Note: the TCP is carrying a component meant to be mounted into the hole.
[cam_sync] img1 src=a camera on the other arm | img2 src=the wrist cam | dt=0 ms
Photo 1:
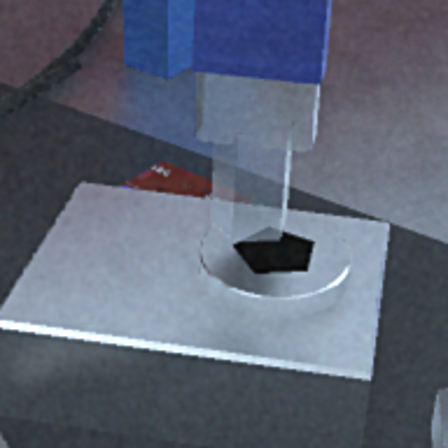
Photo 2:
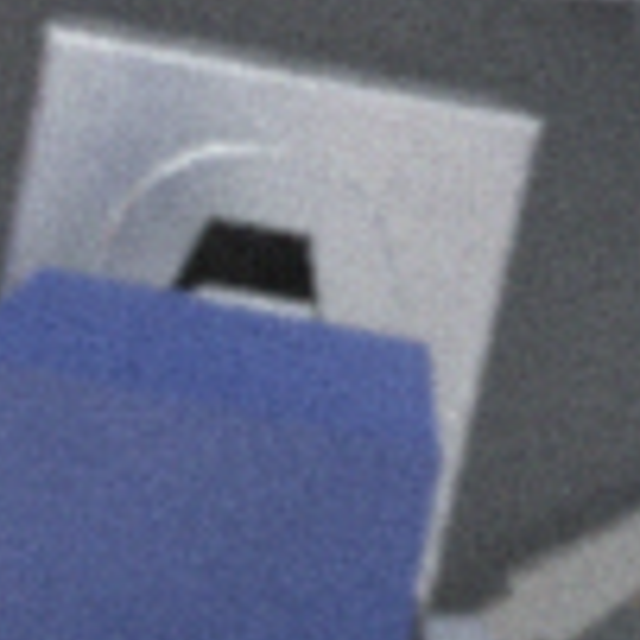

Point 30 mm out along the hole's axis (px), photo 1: (282,144)
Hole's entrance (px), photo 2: (246,293)
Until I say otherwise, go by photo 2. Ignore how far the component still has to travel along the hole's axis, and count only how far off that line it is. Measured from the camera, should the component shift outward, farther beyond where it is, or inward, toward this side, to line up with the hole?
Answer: Inward
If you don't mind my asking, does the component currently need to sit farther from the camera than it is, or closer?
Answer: closer
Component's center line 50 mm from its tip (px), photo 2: (204,517)
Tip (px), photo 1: (250,227)
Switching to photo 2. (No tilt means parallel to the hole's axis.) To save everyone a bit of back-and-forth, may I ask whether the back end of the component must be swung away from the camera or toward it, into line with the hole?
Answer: Away
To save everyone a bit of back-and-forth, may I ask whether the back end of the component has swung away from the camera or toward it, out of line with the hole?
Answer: Toward
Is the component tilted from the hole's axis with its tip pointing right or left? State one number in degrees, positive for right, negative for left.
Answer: 9
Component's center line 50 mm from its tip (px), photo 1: (263,22)
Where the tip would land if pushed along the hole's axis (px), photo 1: (249,251)
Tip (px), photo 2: (253,360)
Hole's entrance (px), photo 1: (275,251)
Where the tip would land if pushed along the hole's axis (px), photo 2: (248,343)
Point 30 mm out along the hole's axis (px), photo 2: (267,365)
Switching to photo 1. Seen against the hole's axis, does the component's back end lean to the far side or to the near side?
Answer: Far side
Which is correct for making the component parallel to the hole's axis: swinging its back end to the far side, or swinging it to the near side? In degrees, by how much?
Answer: Near side, 9 degrees
